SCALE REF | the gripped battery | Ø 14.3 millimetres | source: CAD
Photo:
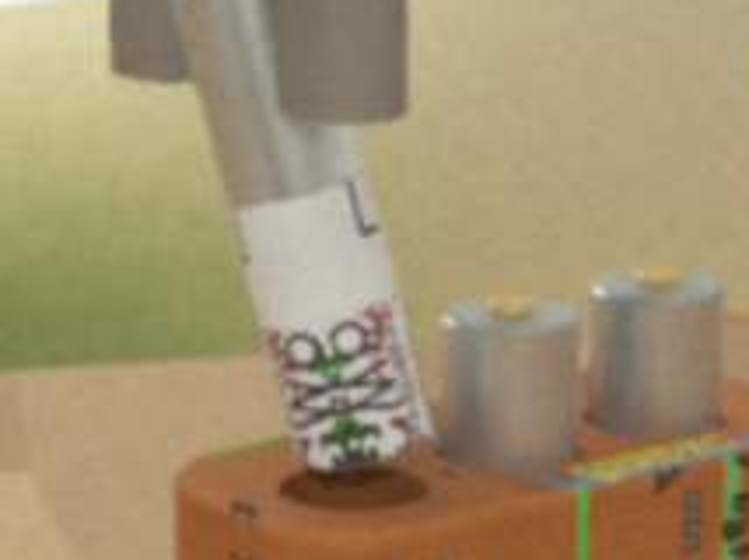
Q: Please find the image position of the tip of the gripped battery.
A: (366, 448)
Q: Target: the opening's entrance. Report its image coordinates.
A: (353, 487)
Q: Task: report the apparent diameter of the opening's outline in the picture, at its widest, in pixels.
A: 150 px
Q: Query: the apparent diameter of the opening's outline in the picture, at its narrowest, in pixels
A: 46 px
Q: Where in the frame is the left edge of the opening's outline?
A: (278, 487)
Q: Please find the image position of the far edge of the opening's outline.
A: (353, 464)
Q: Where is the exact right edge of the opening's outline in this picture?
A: (429, 487)
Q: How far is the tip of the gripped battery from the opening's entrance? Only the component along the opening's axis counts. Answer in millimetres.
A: 3.8 mm
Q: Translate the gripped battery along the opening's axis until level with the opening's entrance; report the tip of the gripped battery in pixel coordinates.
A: (366, 483)
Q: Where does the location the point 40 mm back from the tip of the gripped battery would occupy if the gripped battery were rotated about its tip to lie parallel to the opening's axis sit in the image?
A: (367, 59)
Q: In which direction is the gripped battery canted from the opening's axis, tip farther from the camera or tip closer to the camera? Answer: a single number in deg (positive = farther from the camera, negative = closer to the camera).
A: -4
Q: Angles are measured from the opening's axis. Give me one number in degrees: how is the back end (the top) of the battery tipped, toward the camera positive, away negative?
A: -4°
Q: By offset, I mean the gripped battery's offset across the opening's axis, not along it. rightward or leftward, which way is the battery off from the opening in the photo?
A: rightward
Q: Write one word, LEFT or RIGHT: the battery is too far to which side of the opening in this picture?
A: RIGHT
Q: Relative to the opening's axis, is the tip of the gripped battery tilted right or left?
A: right
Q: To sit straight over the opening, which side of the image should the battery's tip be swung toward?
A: Left
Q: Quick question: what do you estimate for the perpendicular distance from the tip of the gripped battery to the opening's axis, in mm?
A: 1.8 mm
